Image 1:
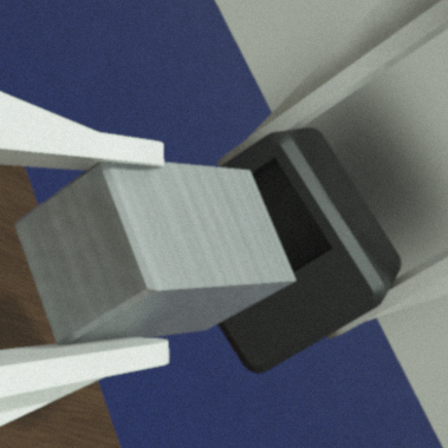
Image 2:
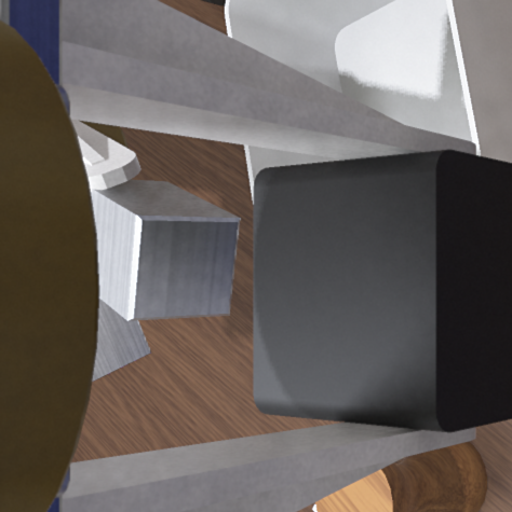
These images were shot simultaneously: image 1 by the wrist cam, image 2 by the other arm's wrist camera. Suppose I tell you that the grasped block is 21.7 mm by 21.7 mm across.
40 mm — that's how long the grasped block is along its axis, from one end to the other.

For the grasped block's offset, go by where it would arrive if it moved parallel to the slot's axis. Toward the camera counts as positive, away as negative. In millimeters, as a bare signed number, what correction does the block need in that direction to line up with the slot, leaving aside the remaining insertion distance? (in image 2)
-1.8

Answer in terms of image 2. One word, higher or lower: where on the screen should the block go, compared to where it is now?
higher

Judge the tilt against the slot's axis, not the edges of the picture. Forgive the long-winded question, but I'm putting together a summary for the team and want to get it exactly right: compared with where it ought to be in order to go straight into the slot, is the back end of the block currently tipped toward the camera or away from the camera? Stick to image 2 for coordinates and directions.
Away

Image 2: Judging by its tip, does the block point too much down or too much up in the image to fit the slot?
down

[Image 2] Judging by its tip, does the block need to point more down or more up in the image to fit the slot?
up
